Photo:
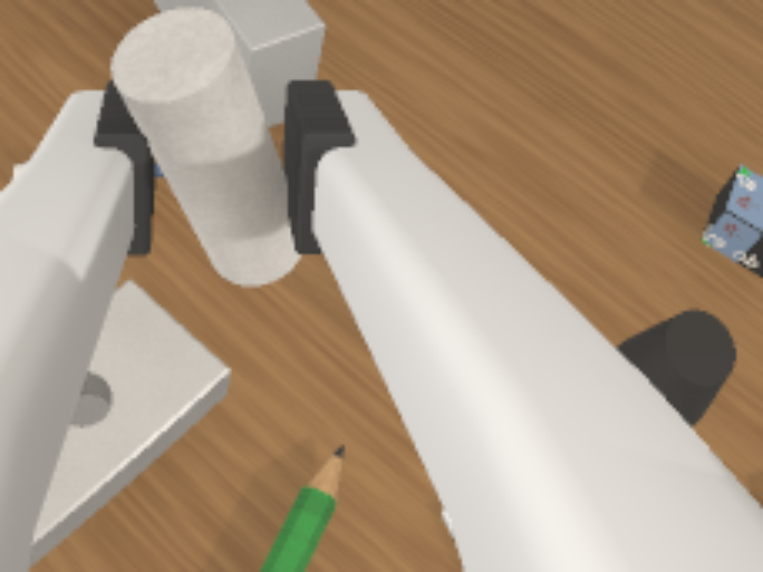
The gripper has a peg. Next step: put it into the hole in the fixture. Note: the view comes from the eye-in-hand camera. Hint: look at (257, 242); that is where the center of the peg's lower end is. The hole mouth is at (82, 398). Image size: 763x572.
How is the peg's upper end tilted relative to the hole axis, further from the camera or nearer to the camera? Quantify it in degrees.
4° further
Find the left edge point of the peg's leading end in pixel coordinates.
(210, 253)
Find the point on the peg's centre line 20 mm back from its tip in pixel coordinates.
(216, 153)
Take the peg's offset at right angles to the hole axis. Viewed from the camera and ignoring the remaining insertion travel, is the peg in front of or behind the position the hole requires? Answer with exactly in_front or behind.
in_front
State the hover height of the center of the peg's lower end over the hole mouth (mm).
83.2
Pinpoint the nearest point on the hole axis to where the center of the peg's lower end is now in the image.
(30, 190)
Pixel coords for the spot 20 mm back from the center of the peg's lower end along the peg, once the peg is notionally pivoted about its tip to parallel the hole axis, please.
(271, 153)
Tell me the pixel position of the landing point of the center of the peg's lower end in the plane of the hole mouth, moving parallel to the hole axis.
(223, 434)
